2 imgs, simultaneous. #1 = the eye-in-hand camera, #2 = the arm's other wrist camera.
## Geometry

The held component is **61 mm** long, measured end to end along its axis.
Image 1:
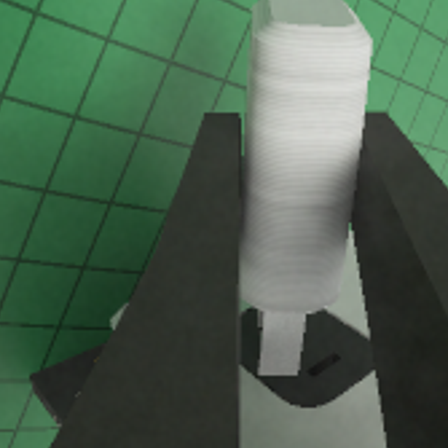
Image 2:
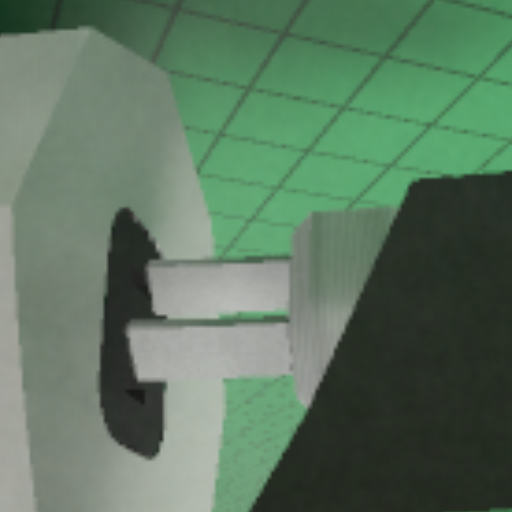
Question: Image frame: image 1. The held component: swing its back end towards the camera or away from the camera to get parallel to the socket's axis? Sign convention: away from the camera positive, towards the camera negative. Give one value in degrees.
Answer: -6
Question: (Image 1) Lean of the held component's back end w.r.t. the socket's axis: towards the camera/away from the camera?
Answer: away
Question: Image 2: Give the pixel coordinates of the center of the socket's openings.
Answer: (138, 335)
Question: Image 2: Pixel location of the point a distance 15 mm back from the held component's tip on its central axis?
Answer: (279, 312)
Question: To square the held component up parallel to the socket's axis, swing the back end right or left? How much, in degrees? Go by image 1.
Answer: 3 deg left
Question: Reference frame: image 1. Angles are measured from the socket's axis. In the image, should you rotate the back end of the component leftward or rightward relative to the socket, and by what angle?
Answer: Leftward, 3°
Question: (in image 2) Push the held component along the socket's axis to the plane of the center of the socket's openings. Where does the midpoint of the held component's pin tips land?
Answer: (123, 318)
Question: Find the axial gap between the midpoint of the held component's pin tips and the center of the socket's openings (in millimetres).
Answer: 2
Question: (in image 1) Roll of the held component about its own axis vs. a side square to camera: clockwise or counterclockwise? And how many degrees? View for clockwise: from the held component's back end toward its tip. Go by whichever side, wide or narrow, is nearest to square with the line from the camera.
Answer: 6 deg counterclockwise
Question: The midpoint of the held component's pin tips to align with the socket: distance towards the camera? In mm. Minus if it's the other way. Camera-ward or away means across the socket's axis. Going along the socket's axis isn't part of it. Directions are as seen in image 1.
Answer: -3
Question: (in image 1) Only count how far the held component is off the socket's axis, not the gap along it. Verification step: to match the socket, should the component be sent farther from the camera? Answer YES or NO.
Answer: YES
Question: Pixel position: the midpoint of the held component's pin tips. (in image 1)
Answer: (276, 349)
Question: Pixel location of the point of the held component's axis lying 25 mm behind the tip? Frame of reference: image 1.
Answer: (289, 230)
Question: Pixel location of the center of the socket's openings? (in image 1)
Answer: (298, 345)
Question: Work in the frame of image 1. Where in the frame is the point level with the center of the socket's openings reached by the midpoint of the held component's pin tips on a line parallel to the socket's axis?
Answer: (275, 356)
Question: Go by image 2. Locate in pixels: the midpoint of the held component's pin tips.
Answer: (140, 317)
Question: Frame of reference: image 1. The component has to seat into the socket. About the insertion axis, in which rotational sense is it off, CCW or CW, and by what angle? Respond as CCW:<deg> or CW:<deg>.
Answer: CW:40
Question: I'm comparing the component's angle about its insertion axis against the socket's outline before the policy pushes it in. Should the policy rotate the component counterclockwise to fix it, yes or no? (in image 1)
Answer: Yes.
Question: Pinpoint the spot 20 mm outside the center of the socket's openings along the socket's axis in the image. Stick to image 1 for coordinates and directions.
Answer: (303, 261)
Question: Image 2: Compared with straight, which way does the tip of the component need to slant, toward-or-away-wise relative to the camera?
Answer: Away from the camera
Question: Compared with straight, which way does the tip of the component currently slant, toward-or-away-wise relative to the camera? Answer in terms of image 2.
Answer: Toward the camera
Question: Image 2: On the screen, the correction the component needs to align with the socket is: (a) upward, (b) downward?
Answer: (b) downward
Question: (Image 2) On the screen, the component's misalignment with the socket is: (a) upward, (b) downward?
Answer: (a) upward
